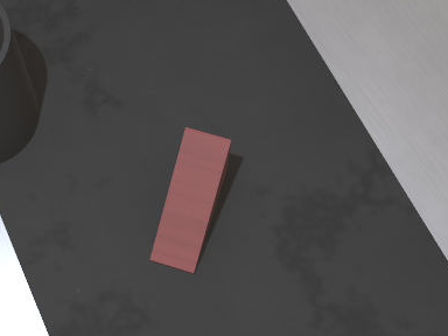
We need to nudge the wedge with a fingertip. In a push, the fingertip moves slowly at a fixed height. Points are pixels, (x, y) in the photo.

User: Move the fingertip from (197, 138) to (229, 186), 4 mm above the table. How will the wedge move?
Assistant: It slides, and turns clockwise by about 30° (seen from above).
